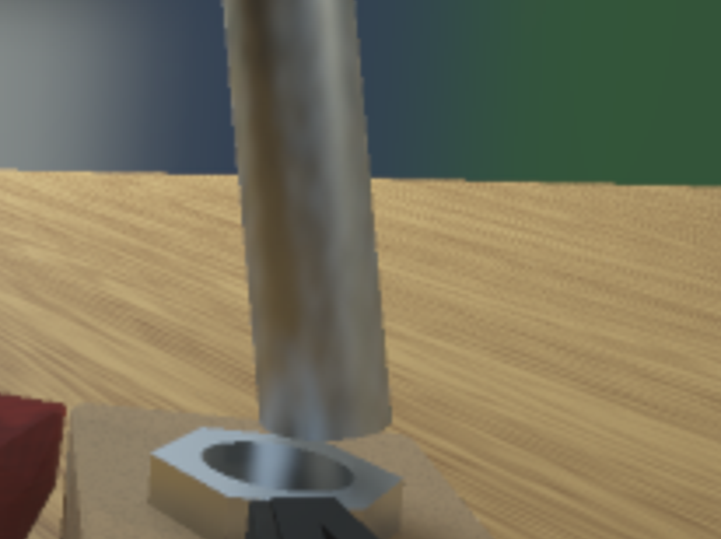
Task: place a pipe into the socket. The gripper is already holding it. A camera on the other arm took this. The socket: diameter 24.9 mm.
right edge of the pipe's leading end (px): [392, 419]
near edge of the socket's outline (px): [274, 489]
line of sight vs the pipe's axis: 73.1°
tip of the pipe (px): [325, 420]

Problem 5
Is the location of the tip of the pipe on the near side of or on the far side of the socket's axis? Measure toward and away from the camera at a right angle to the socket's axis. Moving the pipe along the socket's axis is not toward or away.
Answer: far side

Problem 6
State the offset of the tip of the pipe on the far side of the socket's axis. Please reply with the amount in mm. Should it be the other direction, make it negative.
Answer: 15
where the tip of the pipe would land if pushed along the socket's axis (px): [323, 446]

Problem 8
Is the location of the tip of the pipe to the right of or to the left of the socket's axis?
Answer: right

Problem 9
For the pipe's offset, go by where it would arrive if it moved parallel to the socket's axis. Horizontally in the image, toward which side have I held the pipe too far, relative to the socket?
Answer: The right.

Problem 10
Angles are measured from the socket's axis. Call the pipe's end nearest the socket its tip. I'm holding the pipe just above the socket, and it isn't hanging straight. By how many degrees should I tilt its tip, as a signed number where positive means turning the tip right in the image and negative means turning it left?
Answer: -9.2°

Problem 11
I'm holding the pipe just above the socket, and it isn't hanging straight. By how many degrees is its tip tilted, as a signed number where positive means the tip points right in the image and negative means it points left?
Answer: 9.2°
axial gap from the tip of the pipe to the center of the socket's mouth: 5 mm
